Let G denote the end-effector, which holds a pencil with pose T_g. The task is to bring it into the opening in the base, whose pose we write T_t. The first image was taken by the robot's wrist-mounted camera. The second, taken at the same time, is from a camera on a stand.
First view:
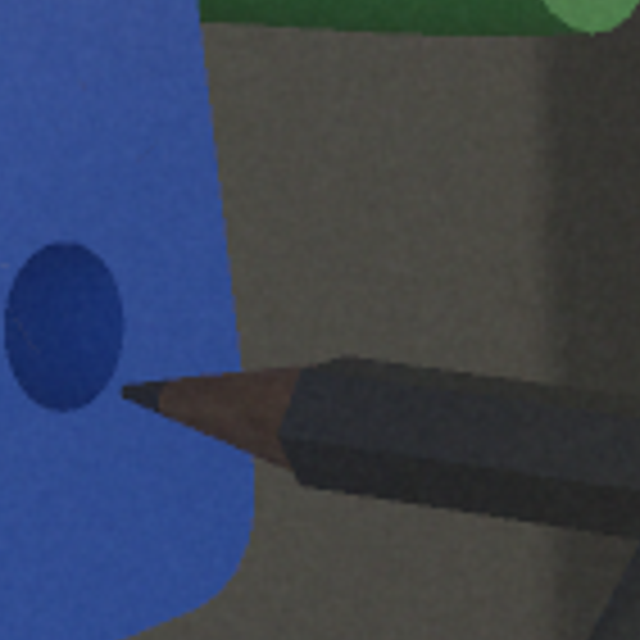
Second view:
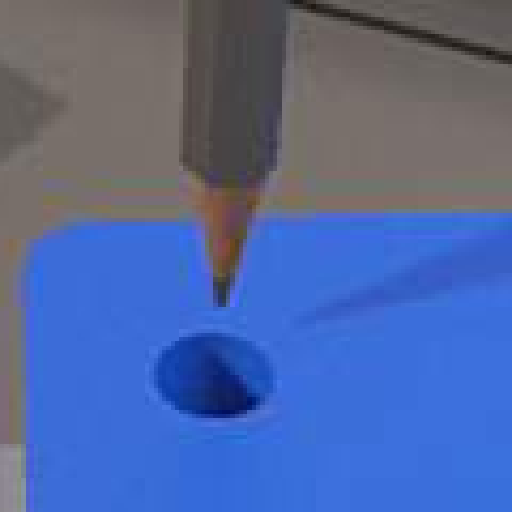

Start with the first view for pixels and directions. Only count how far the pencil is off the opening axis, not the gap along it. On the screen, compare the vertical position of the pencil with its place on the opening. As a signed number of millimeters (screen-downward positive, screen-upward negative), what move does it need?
-4 mm

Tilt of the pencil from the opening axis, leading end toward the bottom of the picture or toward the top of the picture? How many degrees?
Up, 9°

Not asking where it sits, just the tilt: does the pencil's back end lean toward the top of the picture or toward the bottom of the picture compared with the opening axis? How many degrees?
Down, 9°
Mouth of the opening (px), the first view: (65, 326)
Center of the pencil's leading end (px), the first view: (124, 391)
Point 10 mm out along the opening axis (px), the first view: (202, 319)
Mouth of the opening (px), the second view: (214, 375)
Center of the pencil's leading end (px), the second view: (220, 305)
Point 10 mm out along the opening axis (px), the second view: (217, 291)
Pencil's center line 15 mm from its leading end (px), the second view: (229, 157)
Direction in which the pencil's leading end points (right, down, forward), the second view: [-0.17, 0.75, 0.64]
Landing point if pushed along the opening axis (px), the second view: (219, 342)
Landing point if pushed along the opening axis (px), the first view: (64, 393)

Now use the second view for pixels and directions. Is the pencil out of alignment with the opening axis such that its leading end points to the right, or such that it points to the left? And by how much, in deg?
Left, 1°
